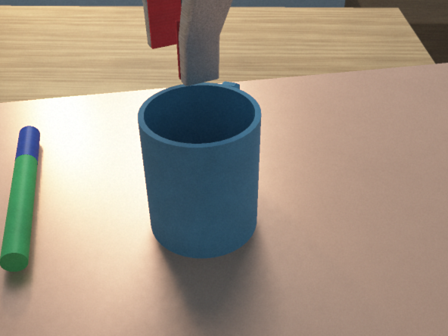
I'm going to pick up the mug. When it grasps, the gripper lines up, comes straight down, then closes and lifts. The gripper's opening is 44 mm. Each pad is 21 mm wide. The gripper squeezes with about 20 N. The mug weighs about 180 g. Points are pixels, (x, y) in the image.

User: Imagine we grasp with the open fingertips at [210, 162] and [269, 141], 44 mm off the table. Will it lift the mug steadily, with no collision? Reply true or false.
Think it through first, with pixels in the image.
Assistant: Way in: clear.
The fingers overlap it by 39 mm from their tips.
Width at the pads: 5 mm
Once gripped, the pads press on it about 5° from head-on.
Weight: about 180 g
Center of mass: [205, 170], 29 mm horizontally from the middle of where it's gripped
The pads can hold that.
Answer: true
